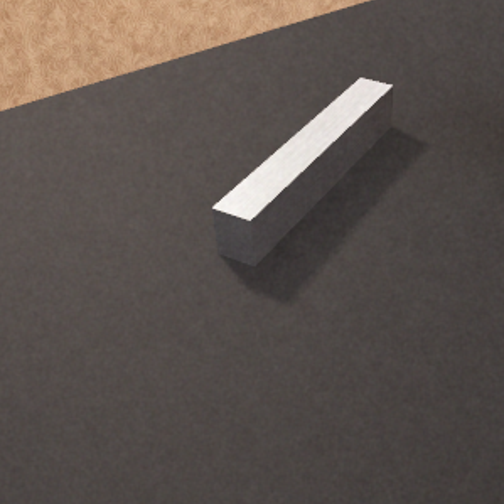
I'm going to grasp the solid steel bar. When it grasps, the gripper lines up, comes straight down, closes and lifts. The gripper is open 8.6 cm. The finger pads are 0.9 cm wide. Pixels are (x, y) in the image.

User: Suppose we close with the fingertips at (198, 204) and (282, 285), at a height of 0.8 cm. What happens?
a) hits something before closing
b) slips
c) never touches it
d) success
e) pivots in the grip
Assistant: e
